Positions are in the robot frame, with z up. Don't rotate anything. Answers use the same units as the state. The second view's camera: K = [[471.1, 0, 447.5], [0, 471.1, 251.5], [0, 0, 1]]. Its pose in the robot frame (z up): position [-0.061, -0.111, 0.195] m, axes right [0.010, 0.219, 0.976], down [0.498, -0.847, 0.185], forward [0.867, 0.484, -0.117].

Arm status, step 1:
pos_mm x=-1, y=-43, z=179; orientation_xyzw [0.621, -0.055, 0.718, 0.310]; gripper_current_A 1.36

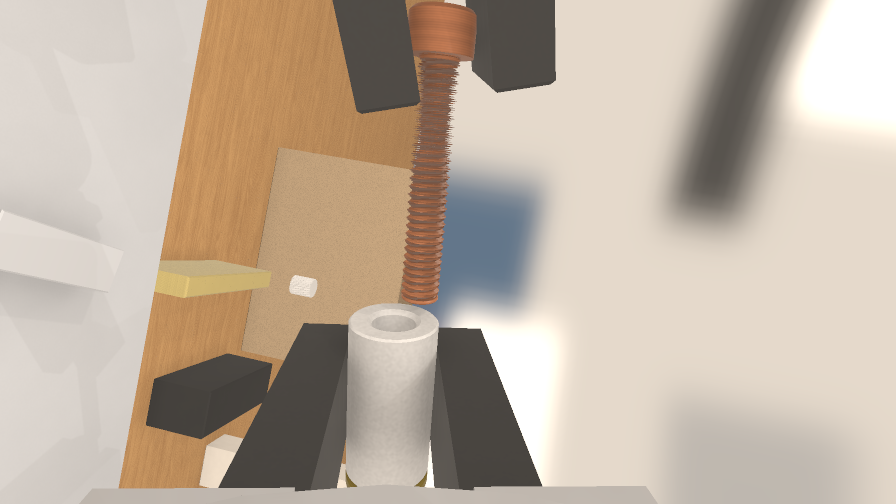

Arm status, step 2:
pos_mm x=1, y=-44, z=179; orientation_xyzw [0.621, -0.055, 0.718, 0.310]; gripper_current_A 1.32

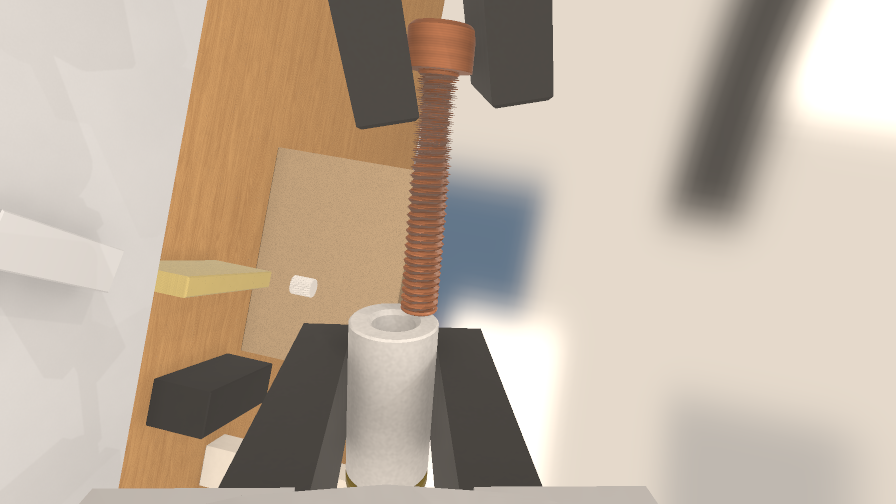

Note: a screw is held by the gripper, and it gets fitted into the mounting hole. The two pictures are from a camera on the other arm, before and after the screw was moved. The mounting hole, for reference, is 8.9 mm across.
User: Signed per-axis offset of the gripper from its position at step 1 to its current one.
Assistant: x=2, y=-1, z=0
